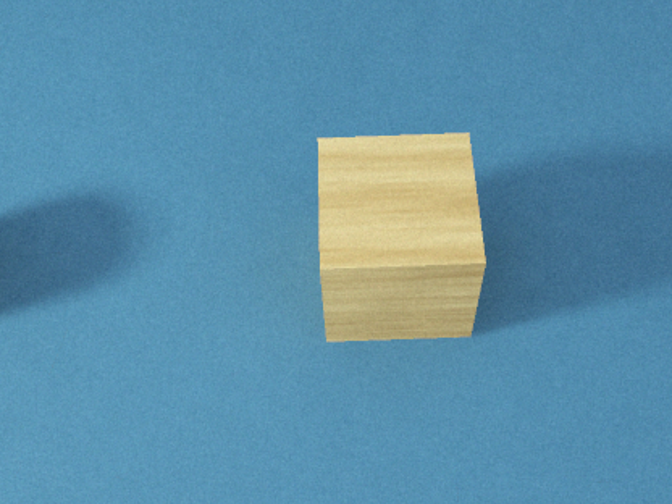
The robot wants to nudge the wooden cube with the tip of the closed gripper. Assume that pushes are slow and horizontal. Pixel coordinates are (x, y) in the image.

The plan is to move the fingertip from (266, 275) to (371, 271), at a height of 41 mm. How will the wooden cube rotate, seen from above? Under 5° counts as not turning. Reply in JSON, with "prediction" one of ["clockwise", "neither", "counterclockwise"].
{"prediction": "counterclockwise"}
